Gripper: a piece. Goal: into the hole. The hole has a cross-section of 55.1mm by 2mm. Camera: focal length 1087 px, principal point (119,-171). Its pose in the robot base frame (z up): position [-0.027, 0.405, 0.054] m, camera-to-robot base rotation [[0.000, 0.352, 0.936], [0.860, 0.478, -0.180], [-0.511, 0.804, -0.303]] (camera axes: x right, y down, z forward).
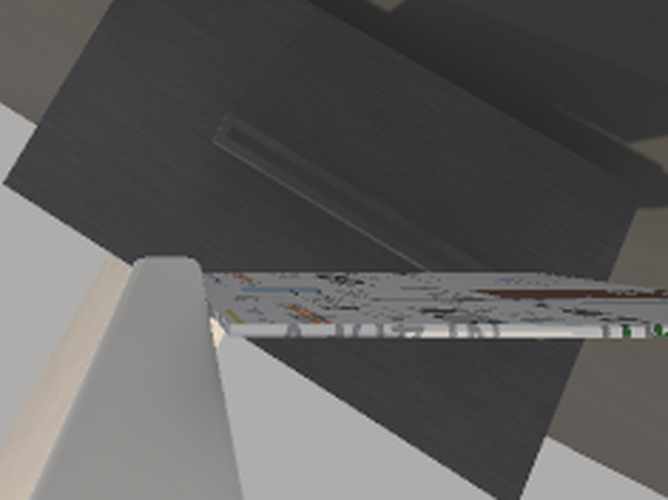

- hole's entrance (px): (383,223)
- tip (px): (359,275)
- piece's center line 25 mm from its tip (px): (396,285)
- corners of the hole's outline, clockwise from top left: (234,126), (547,314), (541,326), (228,137)
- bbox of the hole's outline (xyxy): [228, 126, 547, 326]
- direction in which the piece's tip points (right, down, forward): [0.01, 0.34, 0.94]
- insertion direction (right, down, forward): [0.00, 0.35, 0.94]

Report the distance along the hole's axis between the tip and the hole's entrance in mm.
Unclear from nearly end-on: about 0 to 8 mm. A look from the side would help.
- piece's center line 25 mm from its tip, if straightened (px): (398,281)
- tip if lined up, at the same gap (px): (384,223)
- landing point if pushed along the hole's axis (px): (358,275)

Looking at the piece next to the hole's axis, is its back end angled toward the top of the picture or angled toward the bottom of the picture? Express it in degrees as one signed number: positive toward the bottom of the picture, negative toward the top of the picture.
1

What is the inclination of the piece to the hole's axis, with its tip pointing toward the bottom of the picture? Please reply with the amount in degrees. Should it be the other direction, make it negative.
-1

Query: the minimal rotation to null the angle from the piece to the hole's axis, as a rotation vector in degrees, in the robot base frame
[0, -1, 0]

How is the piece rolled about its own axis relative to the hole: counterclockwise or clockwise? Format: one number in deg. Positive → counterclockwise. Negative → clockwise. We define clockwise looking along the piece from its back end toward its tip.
31

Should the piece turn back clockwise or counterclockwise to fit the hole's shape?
clockwise

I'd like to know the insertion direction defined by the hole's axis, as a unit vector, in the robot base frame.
[1.00, 0.00, 0.00]

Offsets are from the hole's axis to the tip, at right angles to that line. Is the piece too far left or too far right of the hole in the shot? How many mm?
Left, 4.4 mm

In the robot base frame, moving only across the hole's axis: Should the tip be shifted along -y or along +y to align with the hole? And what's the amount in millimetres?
0.0 mm

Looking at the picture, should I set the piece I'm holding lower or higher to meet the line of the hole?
higher

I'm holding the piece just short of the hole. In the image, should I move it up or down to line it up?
up
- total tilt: 1°
